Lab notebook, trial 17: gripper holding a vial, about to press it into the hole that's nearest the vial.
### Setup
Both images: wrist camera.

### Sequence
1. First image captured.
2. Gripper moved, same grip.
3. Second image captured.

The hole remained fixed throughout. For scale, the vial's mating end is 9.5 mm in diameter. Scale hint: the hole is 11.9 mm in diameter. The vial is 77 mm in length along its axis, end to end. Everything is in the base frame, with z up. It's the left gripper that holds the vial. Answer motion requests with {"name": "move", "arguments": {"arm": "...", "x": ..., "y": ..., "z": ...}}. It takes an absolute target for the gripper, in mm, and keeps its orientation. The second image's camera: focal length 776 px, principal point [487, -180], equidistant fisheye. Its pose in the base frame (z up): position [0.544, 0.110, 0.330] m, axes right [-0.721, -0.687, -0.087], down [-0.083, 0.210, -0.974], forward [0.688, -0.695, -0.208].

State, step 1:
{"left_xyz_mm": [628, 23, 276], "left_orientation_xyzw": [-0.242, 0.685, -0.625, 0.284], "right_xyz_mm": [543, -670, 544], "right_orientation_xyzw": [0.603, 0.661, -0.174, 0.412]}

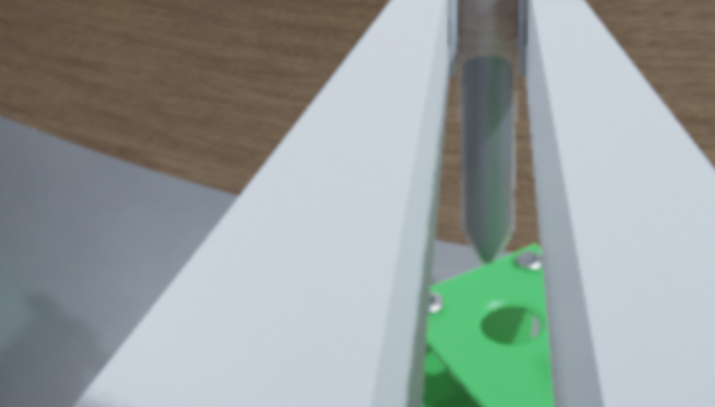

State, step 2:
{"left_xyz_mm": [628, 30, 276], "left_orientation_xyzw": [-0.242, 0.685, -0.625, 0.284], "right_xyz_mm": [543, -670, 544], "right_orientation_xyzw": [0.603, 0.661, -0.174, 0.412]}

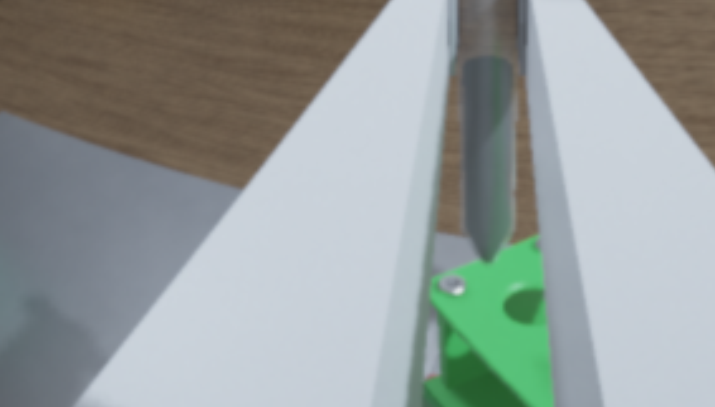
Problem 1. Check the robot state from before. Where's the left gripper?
[628, 30, 276]
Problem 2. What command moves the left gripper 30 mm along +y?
{"name": "move", "arguments": {"arm": "left", "x": 628, "y": 60, "z": 276}}
